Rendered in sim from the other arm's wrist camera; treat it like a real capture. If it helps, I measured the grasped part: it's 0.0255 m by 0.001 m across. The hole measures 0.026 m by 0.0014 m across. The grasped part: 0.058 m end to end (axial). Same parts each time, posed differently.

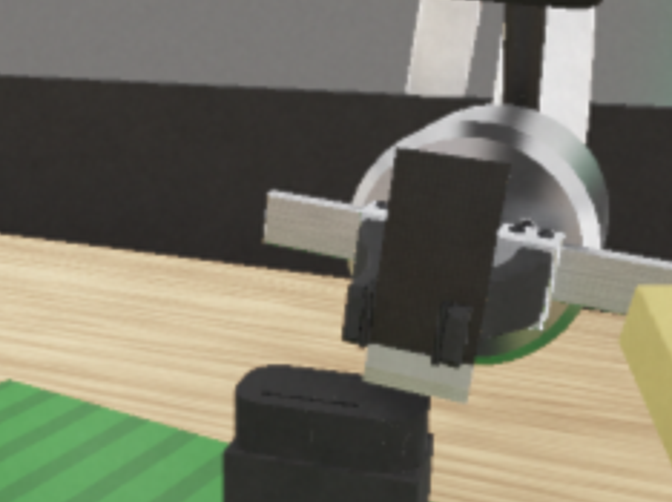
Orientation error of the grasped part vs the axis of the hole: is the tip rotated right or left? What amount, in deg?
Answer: 5 deg left

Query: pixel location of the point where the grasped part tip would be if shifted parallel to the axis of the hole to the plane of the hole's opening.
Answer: (412, 417)

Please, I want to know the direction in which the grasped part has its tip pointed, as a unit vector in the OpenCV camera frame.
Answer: [-0.09, 0.94, 0.34]

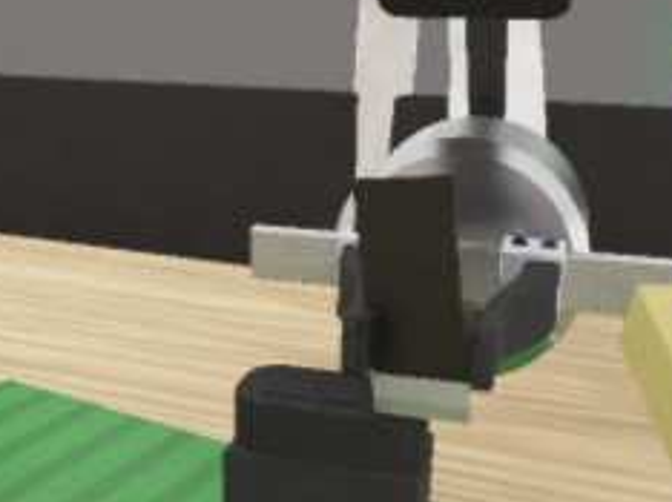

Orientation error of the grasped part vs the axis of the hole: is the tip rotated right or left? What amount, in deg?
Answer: 8 deg right

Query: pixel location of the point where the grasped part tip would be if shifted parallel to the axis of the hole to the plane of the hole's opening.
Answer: (421, 425)

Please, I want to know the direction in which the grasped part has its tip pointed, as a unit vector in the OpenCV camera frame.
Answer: [0.13, 0.96, 0.24]

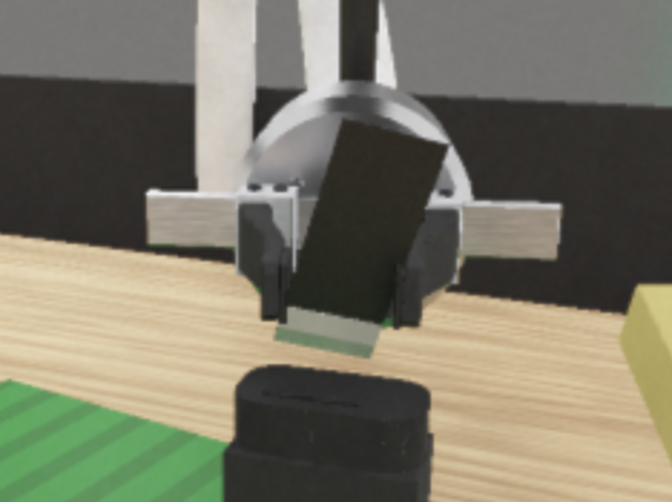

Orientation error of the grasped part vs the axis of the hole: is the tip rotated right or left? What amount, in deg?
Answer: 15 deg left

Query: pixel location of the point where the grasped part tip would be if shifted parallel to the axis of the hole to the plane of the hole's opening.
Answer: (320, 399)

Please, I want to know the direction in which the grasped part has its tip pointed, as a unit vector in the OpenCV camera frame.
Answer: [-0.26, 0.86, 0.44]

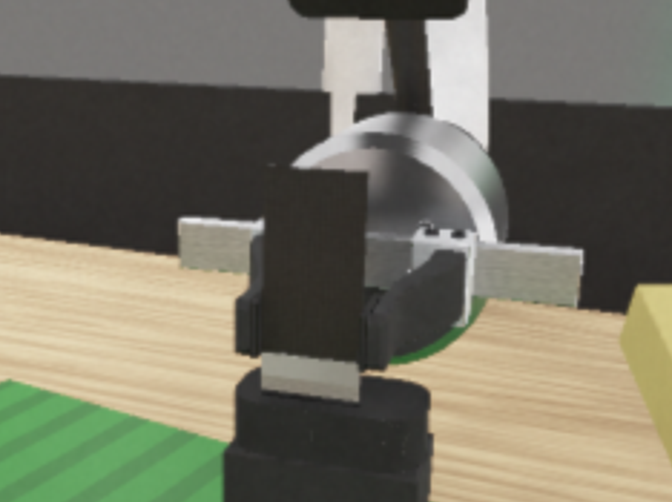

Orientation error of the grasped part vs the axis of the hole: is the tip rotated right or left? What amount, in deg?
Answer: 0 deg

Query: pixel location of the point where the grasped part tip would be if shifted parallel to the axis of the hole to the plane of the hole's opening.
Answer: (309, 399)

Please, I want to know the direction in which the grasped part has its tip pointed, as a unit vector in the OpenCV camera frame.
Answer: [-0.01, 0.95, 0.32]
